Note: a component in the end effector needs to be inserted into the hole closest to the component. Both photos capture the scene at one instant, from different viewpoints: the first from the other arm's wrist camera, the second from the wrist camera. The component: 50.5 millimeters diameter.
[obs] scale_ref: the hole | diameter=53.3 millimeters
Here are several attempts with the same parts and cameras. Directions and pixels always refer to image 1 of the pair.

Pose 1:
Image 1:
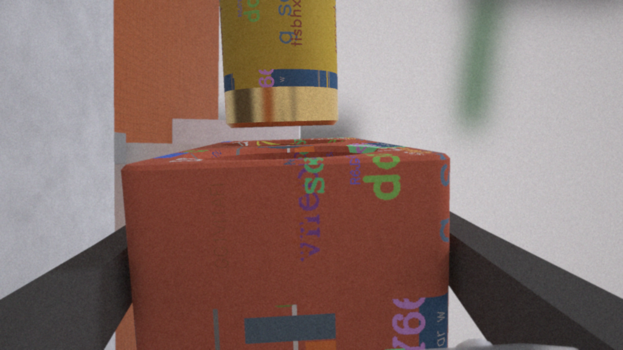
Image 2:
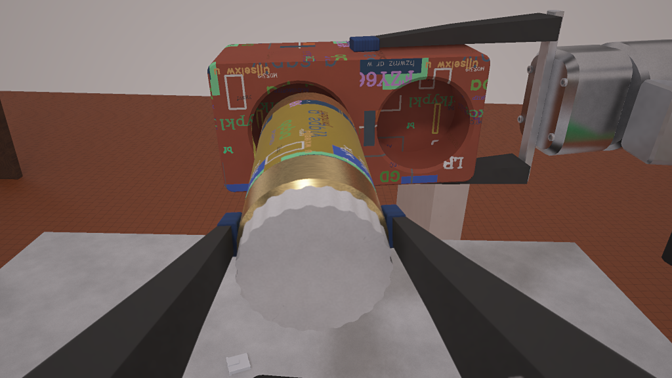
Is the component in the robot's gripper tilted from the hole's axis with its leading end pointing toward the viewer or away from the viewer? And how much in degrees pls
0°
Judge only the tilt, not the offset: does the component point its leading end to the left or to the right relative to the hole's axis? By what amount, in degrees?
0°
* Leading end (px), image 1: (282, 126)
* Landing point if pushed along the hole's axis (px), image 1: (283, 142)

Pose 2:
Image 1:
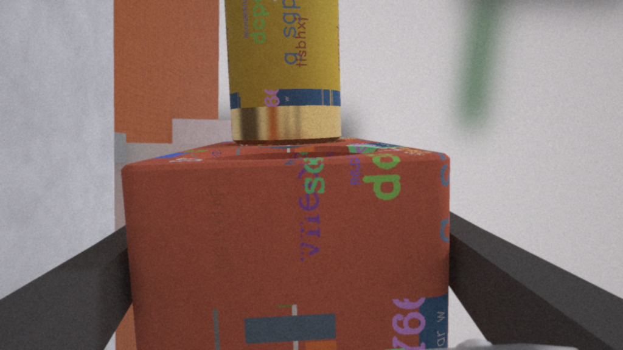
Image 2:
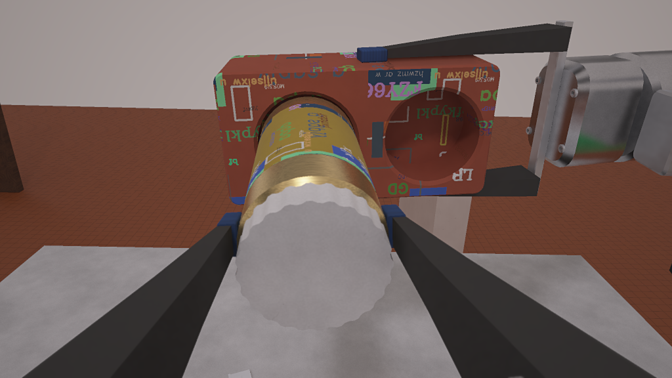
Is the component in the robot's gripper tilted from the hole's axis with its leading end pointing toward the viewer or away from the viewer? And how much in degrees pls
0°
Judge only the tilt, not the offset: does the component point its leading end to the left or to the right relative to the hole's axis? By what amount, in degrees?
0°
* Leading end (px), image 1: (287, 141)
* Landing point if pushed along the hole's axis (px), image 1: (287, 142)

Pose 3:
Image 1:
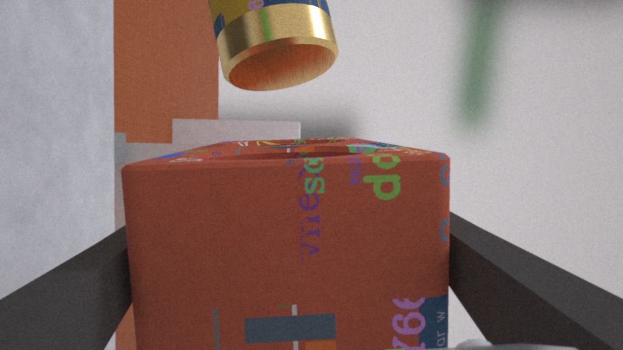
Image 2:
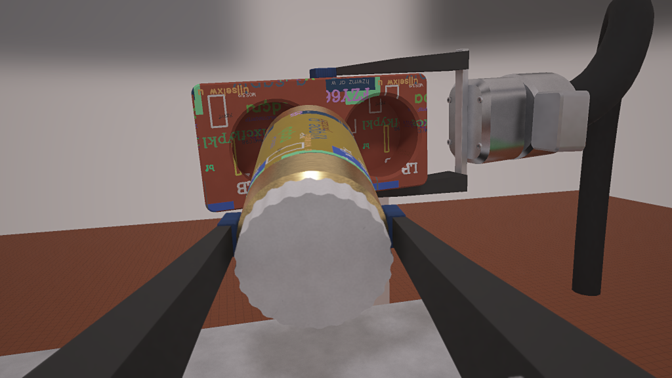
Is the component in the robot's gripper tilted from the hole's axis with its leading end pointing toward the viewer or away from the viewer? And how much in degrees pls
Toward, 15°
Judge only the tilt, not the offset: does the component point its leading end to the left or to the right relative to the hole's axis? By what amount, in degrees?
Right, 10°
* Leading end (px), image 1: (282, 70)
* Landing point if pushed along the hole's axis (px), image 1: (285, 143)

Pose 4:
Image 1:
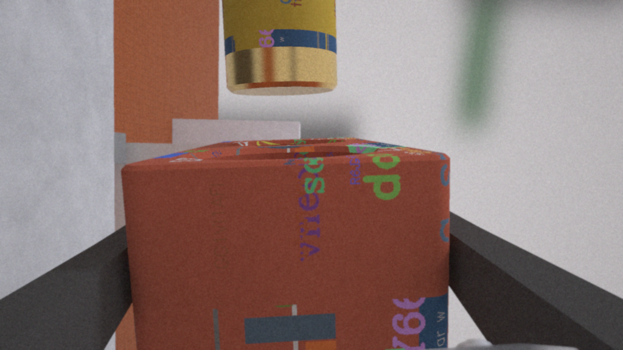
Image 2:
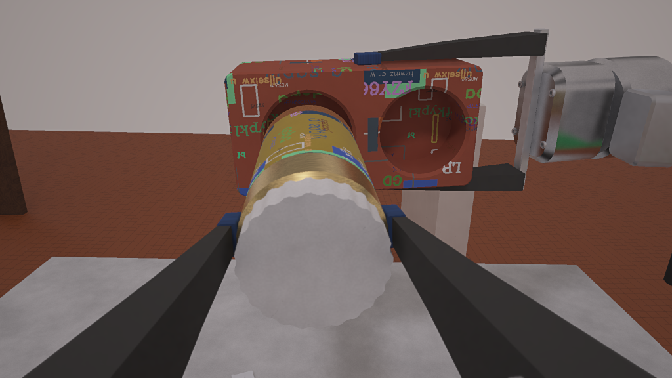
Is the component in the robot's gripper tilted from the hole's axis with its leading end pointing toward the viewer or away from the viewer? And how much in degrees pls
0°
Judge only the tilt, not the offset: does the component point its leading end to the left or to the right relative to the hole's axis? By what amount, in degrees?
0°
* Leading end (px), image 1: (282, 91)
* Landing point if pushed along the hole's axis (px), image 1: (284, 142)
